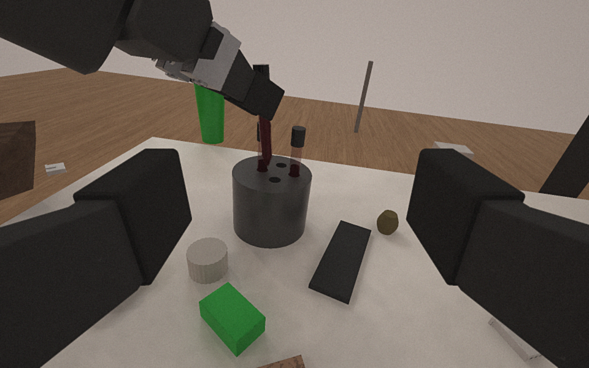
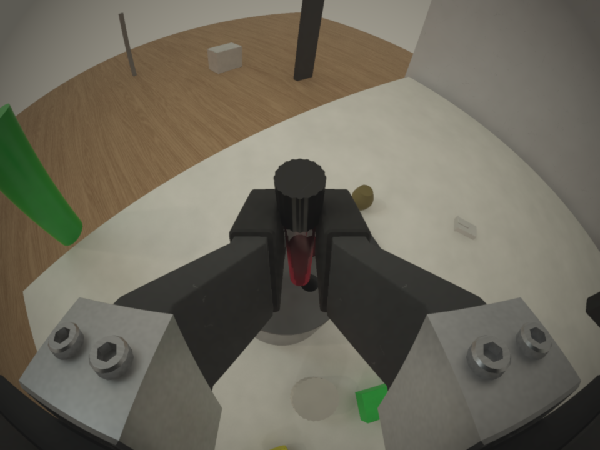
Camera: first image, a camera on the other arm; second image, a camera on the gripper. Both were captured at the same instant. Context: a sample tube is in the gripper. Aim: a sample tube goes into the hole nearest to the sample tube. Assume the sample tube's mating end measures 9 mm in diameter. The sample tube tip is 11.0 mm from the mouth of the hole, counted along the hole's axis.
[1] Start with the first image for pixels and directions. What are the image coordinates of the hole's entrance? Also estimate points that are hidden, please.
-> [274, 179]
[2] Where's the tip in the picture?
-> [267, 165]
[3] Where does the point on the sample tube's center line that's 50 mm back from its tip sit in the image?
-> [263, 102]
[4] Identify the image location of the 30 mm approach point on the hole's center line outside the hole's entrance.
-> [277, 146]
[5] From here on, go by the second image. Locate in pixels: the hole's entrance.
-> [309, 282]
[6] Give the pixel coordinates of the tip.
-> [300, 281]
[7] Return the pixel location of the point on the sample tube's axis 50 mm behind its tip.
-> [300, 233]
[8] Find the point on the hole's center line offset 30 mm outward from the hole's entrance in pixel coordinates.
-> [319, 259]
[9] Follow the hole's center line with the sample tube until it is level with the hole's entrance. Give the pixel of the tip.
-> [297, 288]
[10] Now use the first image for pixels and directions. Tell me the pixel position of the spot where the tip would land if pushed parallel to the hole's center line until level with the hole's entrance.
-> [267, 177]
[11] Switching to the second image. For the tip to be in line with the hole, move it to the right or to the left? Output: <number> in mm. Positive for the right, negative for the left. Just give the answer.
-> 4.7
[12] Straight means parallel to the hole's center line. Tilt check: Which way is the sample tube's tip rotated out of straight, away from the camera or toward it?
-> The tip is rotated 5.0° away from the camera.
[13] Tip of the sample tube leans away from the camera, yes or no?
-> Yes
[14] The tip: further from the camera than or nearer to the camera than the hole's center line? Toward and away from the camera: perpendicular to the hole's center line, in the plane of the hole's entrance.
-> Nearer
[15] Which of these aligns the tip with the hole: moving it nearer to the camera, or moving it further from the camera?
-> Further
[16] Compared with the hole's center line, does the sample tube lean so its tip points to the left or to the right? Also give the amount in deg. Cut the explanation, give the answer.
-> Right, 4.6 degrees
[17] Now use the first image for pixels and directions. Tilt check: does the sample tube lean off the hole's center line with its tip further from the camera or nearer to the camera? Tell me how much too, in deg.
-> Nearer, 3.0 degrees
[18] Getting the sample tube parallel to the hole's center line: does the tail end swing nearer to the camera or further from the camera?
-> Nearer
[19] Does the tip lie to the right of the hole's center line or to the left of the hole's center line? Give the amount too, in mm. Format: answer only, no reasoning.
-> Left, 6.6 mm
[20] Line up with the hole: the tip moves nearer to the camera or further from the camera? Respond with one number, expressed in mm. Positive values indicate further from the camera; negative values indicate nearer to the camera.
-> -3.0
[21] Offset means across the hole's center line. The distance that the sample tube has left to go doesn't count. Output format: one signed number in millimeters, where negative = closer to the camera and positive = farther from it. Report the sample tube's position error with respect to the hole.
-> 3.0
